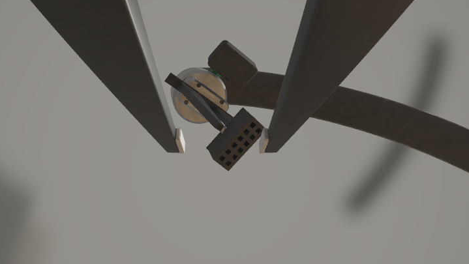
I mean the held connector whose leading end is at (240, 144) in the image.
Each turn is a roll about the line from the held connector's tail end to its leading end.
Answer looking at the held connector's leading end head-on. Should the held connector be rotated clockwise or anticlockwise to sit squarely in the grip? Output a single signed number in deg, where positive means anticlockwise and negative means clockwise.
5

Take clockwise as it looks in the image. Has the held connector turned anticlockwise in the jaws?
No

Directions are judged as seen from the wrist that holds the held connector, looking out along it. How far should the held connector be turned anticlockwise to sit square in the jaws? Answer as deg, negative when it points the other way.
-5
